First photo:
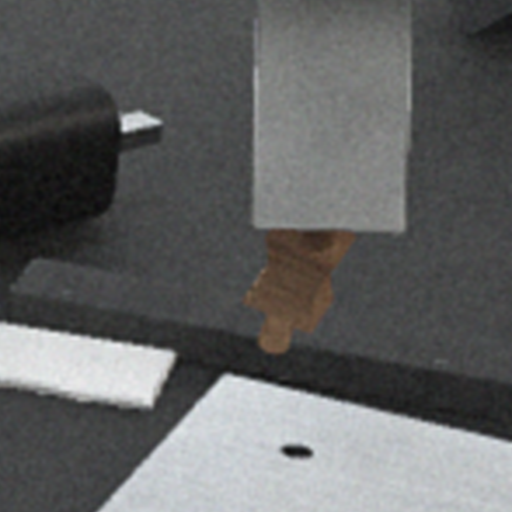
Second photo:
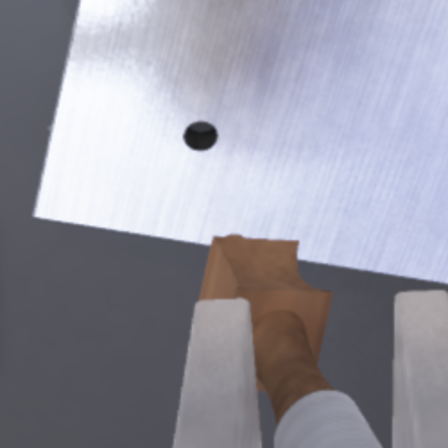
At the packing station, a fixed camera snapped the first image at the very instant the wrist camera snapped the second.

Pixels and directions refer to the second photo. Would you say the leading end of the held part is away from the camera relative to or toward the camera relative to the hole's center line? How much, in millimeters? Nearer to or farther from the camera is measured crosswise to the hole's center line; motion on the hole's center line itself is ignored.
Away, 4.9 mm
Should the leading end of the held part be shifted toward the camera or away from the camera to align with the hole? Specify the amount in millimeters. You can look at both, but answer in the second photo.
Toward, 4.9 mm
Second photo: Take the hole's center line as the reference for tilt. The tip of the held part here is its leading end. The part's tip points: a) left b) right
a
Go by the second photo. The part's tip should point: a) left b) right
b
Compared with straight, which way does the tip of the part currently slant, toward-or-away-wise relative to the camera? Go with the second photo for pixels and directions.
Away from the camera
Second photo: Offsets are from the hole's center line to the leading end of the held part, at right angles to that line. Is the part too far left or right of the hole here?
right
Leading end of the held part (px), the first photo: (272, 344)
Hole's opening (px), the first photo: (296, 451)
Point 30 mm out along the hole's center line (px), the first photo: (319, 255)
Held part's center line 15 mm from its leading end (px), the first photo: (302, 260)
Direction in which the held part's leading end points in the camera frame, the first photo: [-0.27, 0.85, 0.46]
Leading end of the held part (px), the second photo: (231, 249)
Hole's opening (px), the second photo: (200, 136)
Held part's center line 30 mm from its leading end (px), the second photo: (309, 416)
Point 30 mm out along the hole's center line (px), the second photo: (191, 291)
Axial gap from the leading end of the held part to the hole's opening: 17.6 mm
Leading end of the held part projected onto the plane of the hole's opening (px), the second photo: (231, 166)
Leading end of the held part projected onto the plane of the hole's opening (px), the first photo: (258, 459)
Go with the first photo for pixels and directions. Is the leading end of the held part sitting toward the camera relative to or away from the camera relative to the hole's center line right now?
Toward
